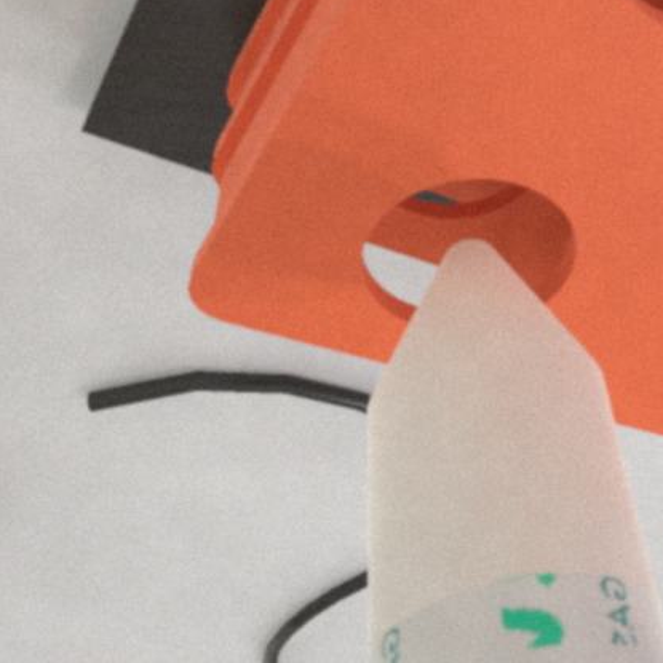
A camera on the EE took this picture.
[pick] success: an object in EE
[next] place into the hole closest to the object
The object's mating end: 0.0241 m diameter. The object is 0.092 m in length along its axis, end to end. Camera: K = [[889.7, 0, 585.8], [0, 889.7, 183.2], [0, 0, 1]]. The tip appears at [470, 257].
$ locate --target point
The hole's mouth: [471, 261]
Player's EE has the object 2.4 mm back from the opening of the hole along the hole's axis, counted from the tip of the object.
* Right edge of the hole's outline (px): [576, 246]
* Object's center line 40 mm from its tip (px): [511, 583]
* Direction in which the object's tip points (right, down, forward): [-0.19, -0.64, 0.74]

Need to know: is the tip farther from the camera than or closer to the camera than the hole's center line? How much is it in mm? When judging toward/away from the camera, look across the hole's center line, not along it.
Closer, 3.1 mm
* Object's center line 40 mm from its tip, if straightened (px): [511, 583]

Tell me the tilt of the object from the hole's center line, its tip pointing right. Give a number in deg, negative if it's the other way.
0
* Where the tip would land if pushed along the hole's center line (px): [468, 243]
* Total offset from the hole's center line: 3.1 mm
